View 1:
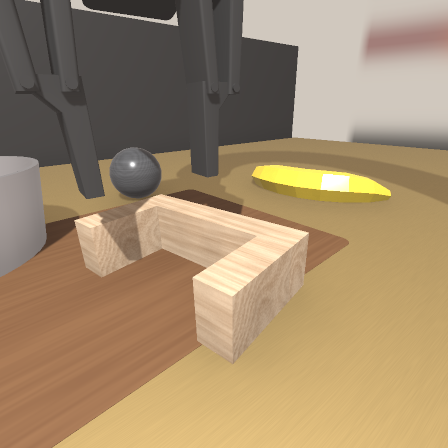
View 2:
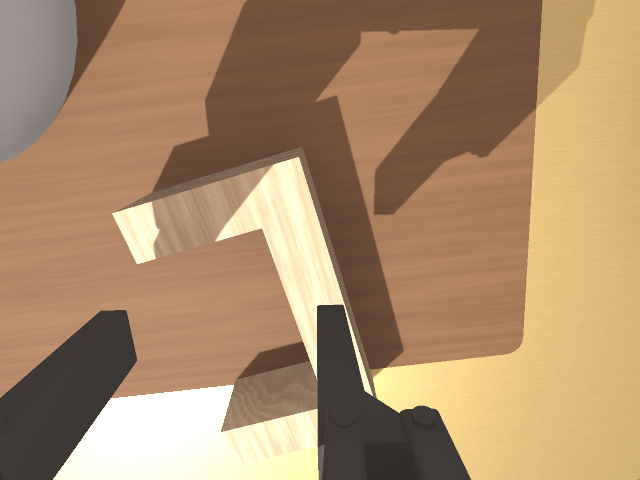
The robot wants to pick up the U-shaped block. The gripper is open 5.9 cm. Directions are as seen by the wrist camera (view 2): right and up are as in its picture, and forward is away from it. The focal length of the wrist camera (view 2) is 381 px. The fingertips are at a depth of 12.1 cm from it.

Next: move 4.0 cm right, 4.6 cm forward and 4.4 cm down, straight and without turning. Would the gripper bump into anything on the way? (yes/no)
yes

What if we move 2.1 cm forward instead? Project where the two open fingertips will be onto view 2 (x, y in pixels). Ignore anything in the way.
(159, 322) and (318, 318)

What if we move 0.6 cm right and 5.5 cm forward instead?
(202, 306) and (330, 303)

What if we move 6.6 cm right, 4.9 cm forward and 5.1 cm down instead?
(334, 422) and (466, 419)

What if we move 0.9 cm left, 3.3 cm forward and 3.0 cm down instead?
(151, 390) and (296, 386)

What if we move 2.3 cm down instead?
(132, 407) and (317, 402)
